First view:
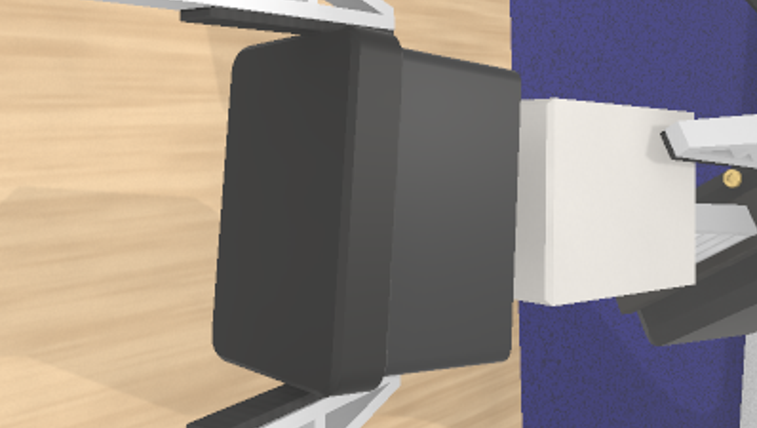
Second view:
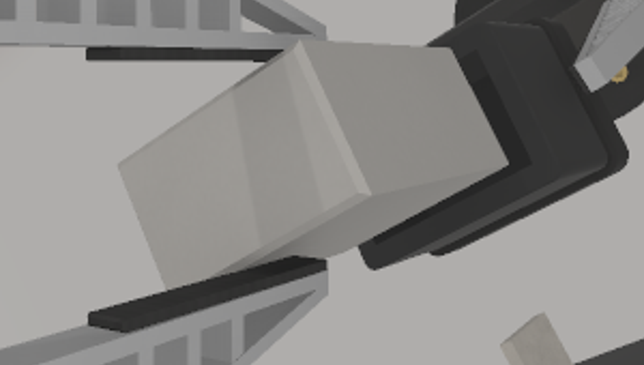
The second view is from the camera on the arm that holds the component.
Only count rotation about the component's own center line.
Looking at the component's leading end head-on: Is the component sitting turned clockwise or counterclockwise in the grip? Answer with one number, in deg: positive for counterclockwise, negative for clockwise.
-29
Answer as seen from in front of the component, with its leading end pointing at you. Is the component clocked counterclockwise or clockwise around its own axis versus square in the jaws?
clockwise
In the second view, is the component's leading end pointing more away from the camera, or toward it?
away
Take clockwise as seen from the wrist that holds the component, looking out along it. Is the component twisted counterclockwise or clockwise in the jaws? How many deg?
29° counterclockwise
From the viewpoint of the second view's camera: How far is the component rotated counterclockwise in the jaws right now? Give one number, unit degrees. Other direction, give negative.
+29
